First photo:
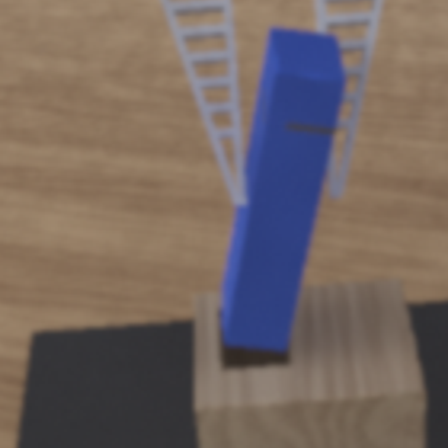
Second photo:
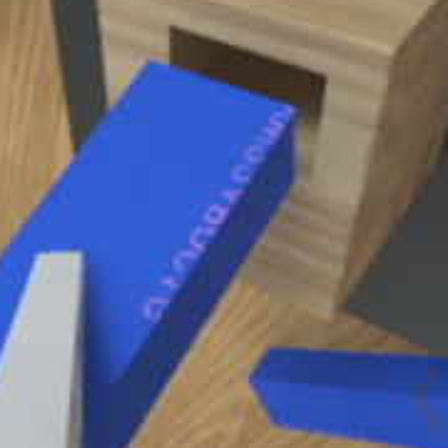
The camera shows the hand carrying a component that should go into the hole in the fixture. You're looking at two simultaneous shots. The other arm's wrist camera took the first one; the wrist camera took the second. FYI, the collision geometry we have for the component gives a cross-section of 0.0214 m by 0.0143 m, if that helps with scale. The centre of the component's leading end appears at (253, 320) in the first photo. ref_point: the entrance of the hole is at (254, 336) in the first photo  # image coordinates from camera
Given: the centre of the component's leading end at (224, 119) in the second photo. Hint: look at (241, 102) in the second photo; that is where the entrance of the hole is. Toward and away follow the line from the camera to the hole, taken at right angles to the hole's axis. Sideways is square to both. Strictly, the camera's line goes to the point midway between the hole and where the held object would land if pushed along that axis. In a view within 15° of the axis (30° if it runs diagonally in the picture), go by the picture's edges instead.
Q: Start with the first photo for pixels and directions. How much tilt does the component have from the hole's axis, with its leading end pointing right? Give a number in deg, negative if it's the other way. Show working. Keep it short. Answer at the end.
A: Leading end at (253, 320)
50 mm back along its center line: (292, 128)
If it were straight, that would be at (238, 129)
The difference has a component of 54.1 px right
At about 4.8 px/mm, that's 54.1 / 4.8 = 11.3 mm
Its back end leans asin(11.3 / 50) = 13° that way, so its leading end points left
=> -13
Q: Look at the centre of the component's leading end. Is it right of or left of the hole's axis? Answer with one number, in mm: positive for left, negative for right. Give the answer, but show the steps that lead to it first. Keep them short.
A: Leading end at (253, 320), hole at (254, 336)
Gap along the axis ≈ 4.5 mm
Pushed straight in, it lands at (254, 336)
Its miss has a component of 0.3 px left
Scale that way ≈ 4.31 px/mm
Offset = 0.3 / 4.31 = 0.1 mm
=> +0.1
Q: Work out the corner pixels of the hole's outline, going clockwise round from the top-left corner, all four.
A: (218, 309), (286, 303), (292, 365), (220, 370)
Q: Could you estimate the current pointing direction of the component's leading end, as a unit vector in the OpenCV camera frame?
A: [-0.14, 0.78, 0.60]
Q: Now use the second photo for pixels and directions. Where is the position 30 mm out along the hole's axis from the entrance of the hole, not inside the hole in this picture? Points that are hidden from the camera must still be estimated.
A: (115, 233)
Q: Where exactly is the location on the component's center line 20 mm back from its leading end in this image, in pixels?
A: (147, 231)
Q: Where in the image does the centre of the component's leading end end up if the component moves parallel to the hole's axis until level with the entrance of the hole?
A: (241, 102)
